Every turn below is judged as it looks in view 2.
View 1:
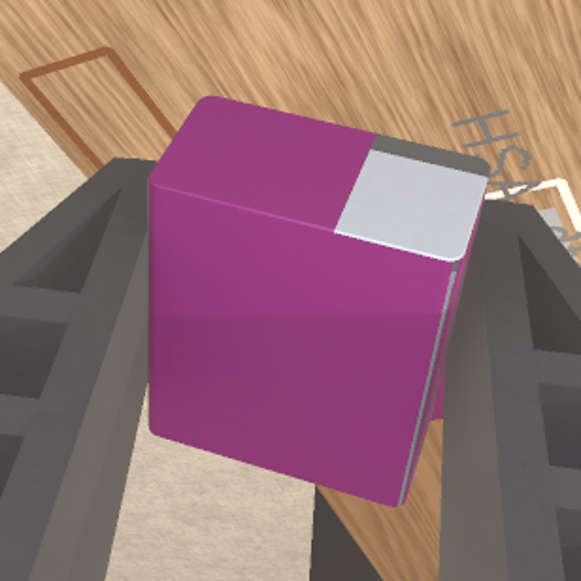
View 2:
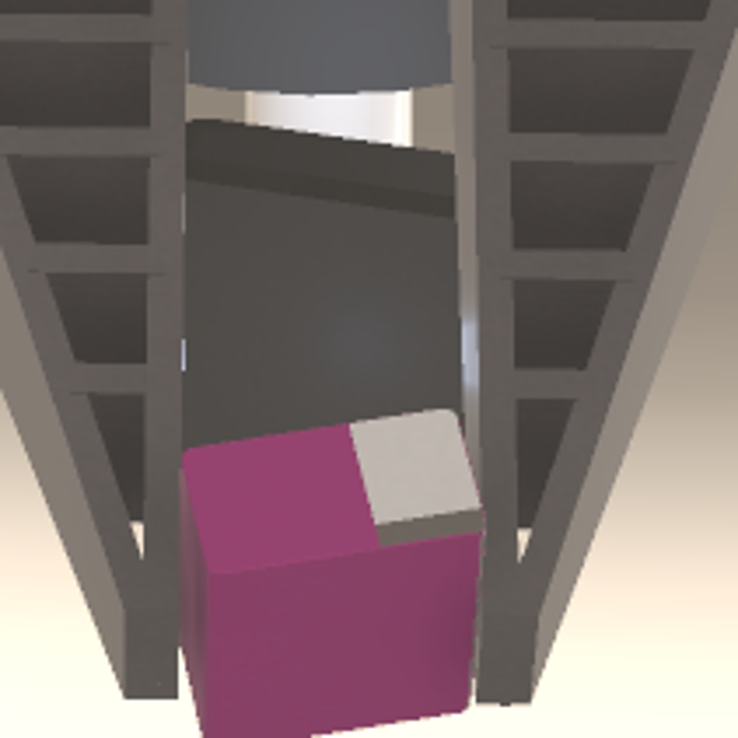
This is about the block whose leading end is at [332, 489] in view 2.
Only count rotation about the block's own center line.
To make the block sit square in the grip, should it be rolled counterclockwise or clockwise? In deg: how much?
Clockwise, 12 deg

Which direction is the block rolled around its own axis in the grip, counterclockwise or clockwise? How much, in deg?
Counterclockwise, 12 deg
